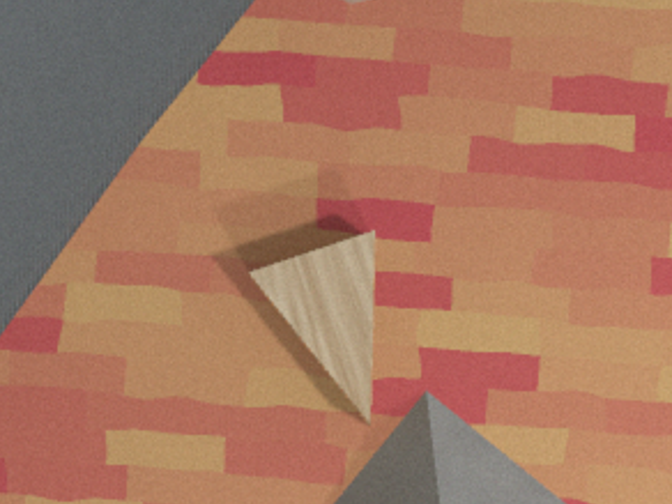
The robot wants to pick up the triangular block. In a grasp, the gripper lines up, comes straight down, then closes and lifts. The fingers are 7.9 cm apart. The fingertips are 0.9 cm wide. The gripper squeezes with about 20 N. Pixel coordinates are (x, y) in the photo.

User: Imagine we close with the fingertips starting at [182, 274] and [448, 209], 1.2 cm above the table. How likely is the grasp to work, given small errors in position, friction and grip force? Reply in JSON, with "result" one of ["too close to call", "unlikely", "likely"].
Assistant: {"result": "too close to call"}
